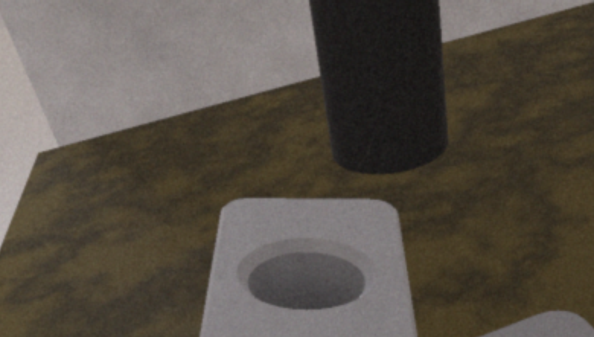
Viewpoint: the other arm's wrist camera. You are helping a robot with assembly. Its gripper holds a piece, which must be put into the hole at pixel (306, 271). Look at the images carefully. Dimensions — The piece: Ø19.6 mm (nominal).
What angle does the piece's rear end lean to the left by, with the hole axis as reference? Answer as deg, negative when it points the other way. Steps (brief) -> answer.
Leading end at (389, 145)
20 mm back along its center line: (377, 26)
If it were straight, that would be at (396, 23)
The difference has a component of 20.0 px to the left
At about 6.49 px/mm, that's 20.0 / 6.49 = 3.1 mm
Its rear end leans asin(3.1 / 20) = 9° that way, so its leading end points to the right
So: 9
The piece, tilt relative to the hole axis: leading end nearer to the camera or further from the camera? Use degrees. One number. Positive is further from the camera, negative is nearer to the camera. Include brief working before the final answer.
Leading end at (389, 145)
20 mm back along its center line: (377, 26)
If it were straight, that would be at (396, 23)
The difference has a component of 2.5 px nearer to the camera
At about 1.95 px/mm, that's 2.5 / 1.95 = 1.3 mm
Its rear end leans asin(1.3 / 20) = 4° that way, so its leading end points further from the camera
So: 4
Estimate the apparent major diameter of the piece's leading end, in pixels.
117 px
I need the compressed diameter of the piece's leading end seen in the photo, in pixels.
54 px
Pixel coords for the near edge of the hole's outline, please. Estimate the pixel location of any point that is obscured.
(303, 303)
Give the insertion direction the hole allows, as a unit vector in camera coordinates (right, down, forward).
[-0.02, 0.81, 0.59]
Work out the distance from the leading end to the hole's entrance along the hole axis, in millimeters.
24.5 mm
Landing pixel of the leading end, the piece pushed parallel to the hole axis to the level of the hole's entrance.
(382, 272)
